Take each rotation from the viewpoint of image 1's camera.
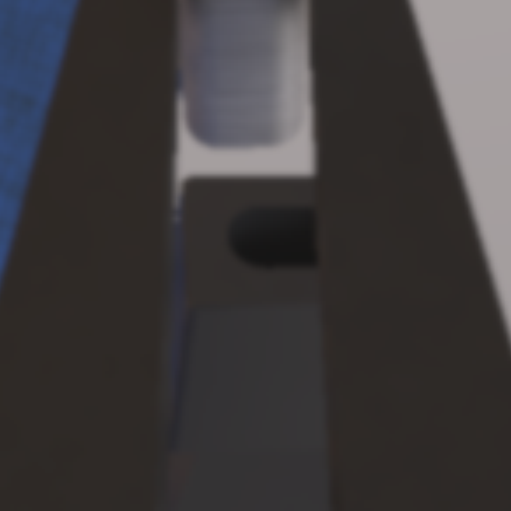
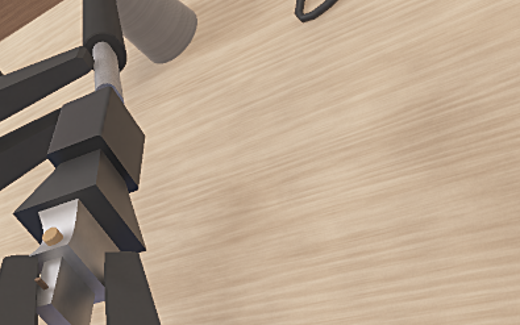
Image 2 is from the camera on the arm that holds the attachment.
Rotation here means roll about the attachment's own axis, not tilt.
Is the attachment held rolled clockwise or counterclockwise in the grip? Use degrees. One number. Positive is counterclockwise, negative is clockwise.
-32

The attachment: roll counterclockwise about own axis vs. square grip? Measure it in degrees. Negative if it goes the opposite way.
-32
